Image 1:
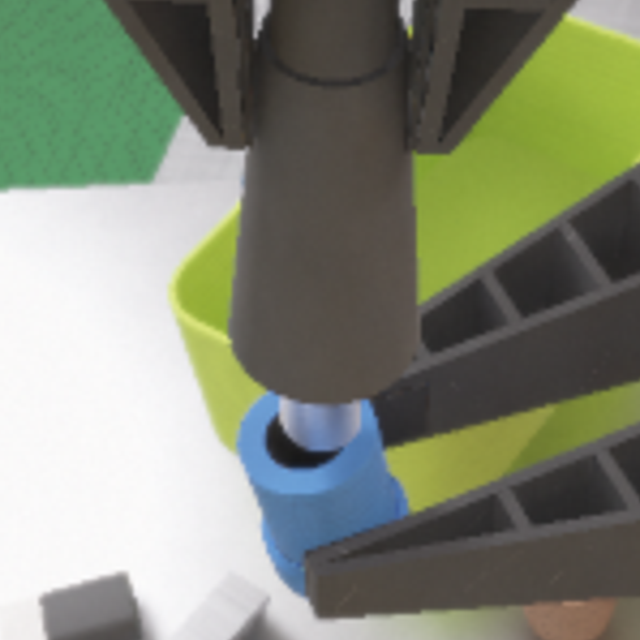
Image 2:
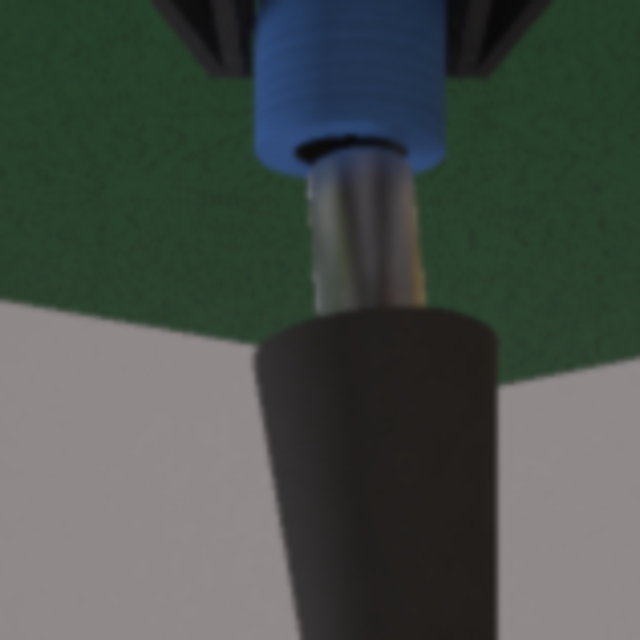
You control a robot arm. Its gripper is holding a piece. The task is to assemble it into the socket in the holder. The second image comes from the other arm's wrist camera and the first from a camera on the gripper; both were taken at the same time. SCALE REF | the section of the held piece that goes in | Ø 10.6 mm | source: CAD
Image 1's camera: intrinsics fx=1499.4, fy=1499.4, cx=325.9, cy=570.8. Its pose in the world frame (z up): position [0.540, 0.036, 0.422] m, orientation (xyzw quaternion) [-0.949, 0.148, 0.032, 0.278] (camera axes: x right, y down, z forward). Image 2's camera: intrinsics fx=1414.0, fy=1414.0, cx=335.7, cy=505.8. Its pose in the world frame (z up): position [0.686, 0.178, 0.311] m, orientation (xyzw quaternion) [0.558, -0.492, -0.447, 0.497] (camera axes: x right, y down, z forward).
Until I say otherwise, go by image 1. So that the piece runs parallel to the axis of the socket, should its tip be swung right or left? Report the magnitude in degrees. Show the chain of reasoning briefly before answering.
Tip at (321, 420)
50 mm back along its center line: (330, 140)
If it were straight, that would be at (235, 148)
The difference has a component of 92.5 px right
At about 9.46 px/mm, that's 92.5 / 9.46 = 9.8 mm
Its rear end leans asin(9.8 / 50) = 11° that way, so its tip points left
Final answer: right, 11°

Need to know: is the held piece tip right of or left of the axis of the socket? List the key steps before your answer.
Tip at (321, 420), socket at (306, 434)
Gap along the axis ≈ 2.7 mm
Pushed straight in, it lands at (325, 432)
Its miss has a component of 18.8 px right
Scale that way ≈ 7.35 px/mm
Offset = 18.8 / 7.35 = 2.6 mm
Final answer: right

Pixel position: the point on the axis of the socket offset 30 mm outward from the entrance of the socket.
(257, 291)

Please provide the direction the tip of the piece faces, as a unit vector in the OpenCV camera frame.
[-0.02, 0.50, 0.86]

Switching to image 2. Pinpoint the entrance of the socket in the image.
(350, 153)

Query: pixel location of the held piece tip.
(359, 172)

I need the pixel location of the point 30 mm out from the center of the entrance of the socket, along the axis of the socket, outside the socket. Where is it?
(350, 445)

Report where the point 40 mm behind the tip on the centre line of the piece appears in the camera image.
(392, 561)

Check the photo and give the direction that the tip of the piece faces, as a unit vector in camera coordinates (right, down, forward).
[-0.07, -0.97, 0.25]

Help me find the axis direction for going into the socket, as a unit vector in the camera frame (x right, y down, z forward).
[0.00, -1.00, 0.06]

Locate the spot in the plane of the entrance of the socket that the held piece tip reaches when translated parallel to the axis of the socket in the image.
(359, 145)

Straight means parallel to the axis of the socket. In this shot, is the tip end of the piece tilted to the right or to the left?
It's tilted to the left.

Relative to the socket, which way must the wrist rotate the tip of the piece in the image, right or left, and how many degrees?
Right, 4 degrees
